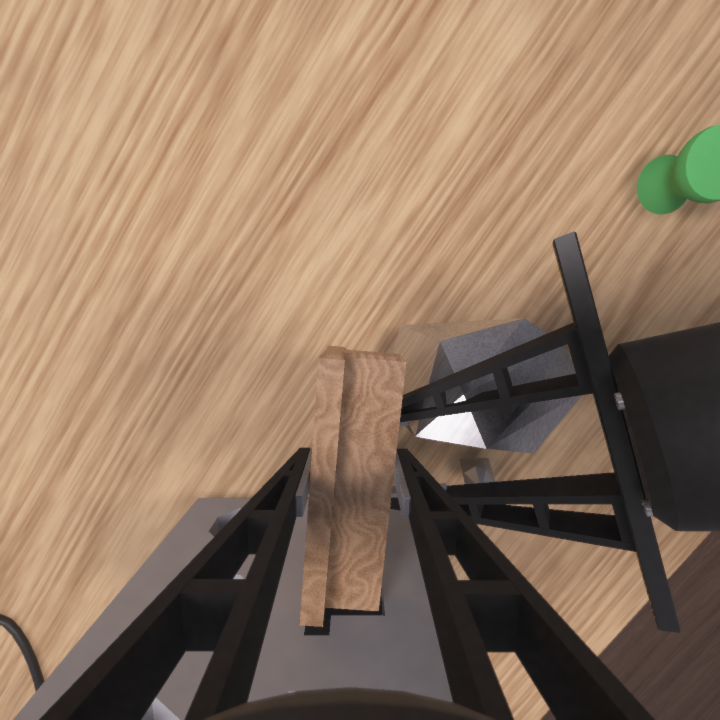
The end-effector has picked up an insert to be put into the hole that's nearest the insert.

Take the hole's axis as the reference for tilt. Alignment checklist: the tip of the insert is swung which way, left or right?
left
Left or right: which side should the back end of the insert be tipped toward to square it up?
Left
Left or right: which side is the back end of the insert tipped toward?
Right
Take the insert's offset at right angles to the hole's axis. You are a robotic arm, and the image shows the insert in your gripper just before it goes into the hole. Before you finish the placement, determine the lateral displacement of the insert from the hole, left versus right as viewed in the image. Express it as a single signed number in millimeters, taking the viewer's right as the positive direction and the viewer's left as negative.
-2.0 mm
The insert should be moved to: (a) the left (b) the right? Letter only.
b
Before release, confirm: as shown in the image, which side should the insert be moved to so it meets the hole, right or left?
Right
